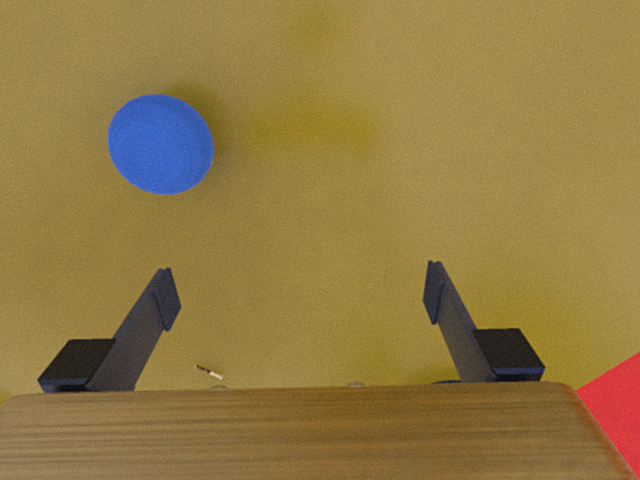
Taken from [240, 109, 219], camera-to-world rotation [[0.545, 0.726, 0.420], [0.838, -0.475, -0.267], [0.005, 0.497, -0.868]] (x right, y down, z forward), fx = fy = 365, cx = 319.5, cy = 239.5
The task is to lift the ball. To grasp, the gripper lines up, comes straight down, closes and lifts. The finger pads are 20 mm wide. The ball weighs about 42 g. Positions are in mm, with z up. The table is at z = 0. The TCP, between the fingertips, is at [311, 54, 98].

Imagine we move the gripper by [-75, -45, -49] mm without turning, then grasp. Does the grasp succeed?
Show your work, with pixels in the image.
Open fingertips: [29, 158] and [244, 152]
Their height above the table: 49 mm
Way in: clear.
The fingers overlap it by 2 mm from their tips.
They meet a corner or a slope.
That's too steep for friction to hold.
Answer: No.
